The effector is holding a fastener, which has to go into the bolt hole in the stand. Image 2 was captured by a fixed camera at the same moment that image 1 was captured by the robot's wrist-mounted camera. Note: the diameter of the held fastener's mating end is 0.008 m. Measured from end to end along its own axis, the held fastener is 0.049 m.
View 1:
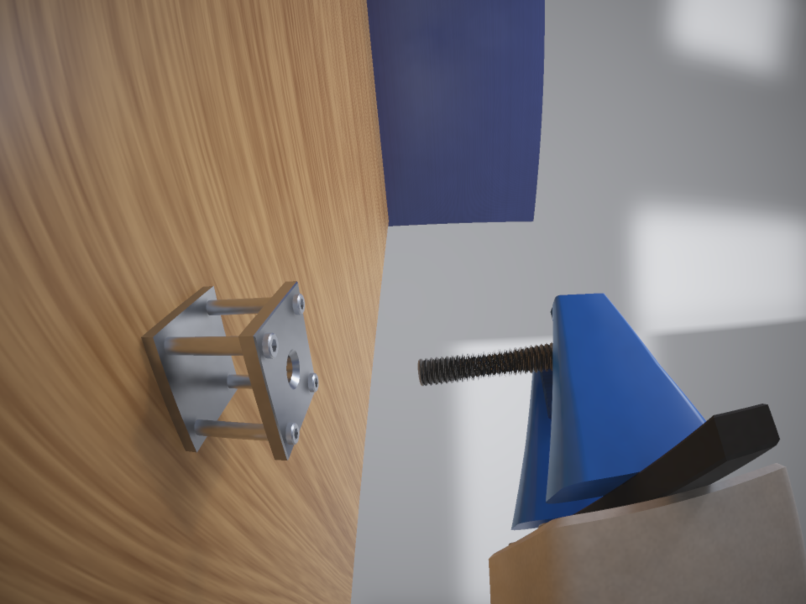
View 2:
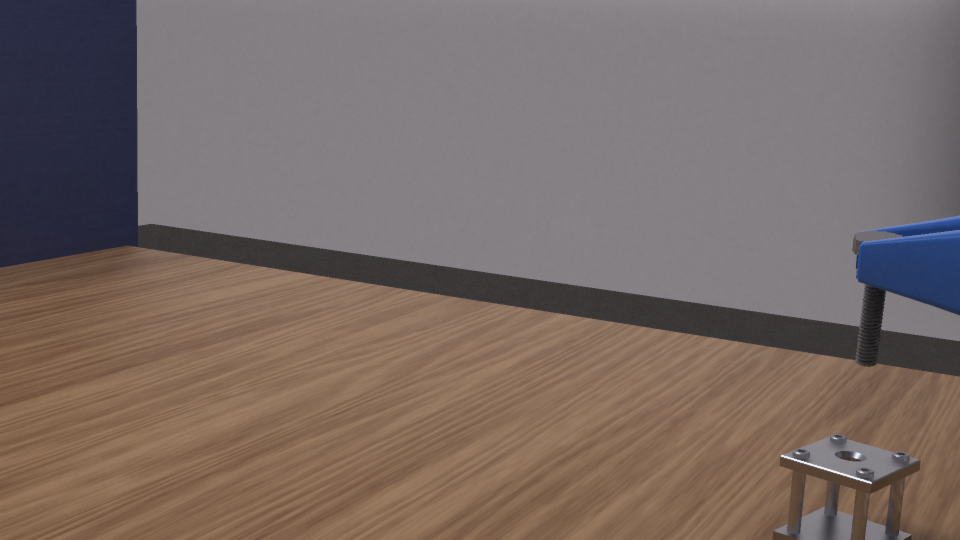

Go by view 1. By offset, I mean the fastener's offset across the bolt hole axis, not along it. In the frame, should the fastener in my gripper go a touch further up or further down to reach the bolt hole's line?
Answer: up
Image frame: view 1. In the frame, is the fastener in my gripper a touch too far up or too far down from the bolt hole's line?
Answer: down
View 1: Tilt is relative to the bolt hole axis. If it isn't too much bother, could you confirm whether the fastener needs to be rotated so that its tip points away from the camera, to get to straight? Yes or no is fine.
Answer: No
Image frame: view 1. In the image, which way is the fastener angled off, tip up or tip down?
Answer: Tip down
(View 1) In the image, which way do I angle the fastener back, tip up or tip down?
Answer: Tip up
